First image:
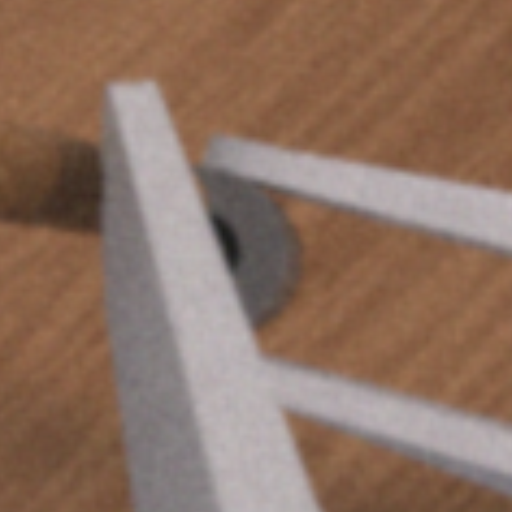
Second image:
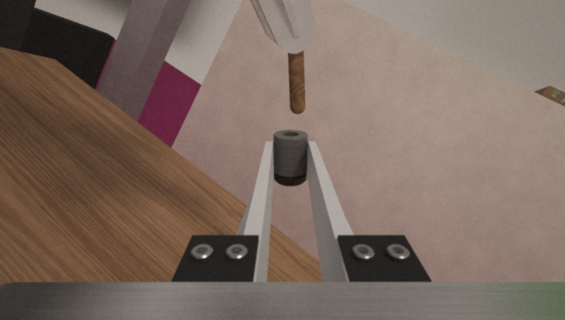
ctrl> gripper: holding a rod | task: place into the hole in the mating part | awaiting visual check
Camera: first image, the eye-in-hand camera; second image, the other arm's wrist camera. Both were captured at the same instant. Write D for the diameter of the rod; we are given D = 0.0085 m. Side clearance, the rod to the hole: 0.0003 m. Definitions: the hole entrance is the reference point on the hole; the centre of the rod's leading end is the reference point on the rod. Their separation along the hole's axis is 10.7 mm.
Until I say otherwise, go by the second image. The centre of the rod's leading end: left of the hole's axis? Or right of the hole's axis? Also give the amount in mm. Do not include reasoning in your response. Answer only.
3.9 mm right
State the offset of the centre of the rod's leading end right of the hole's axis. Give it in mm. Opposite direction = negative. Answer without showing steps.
3.9
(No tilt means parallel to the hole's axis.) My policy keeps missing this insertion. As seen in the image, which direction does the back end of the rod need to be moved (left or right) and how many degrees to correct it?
Right, 3 degrees
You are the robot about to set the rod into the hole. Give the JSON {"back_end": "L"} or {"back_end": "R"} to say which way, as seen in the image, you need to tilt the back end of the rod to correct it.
{"back_end": "R"}
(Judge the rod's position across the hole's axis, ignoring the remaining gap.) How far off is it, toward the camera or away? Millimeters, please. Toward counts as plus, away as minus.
-2.3 mm
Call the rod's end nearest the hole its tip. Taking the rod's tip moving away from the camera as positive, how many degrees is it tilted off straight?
-9°
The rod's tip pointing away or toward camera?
toward
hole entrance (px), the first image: [198, 252]
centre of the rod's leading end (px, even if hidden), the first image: [177, 206]
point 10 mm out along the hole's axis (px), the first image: [187, 248]
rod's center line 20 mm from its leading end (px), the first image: [116, 194]
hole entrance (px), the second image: [290, 134]
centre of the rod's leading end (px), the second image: [297, 114]
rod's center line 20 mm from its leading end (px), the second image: [296, 76]
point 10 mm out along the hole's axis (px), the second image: [290, 116]
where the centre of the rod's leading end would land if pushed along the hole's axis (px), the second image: [297, 133]
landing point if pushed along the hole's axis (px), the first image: [189, 212]
